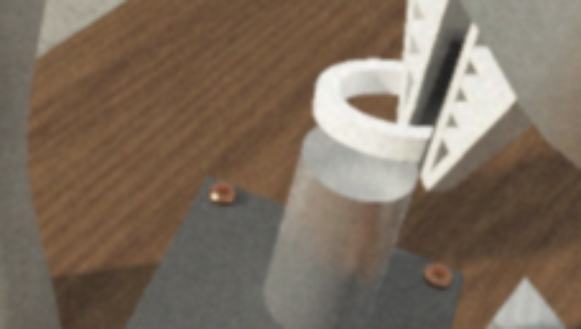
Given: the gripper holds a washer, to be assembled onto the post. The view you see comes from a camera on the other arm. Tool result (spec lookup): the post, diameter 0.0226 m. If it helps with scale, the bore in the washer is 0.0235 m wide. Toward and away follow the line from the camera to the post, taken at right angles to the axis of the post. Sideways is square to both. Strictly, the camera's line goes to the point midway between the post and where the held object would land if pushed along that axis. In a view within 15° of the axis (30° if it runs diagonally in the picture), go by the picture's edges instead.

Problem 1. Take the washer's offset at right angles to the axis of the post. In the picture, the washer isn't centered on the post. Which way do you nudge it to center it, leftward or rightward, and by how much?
Leftward, 4 mm
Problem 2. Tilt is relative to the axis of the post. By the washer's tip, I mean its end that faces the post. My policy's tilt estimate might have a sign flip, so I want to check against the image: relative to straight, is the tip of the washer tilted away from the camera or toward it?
The tip is tilted toward the camera.
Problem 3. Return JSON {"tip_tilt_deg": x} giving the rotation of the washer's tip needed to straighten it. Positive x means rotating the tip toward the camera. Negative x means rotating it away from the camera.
{"tip_tilt_deg": -10.8}
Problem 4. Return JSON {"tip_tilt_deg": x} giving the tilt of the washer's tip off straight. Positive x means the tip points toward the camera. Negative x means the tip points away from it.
{"tip_tilt_deg": 10.8}
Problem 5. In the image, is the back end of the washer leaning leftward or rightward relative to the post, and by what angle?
Leftward, 7.5°
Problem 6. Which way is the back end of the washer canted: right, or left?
It's canted left.
